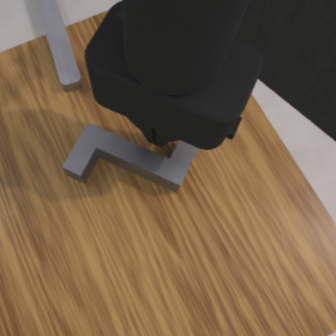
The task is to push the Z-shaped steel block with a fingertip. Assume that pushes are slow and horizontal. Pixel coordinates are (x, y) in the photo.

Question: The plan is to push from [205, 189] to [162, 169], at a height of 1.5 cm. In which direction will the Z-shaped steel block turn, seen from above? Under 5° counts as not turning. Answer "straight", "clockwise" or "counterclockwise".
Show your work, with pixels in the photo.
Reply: In the photo, it goes mostly left.
The center of mass is at [132, 158].
The push's line passes through the center of mass.
Pushing left, through the center of mass, slides it with almost no turn.
Answer: straight
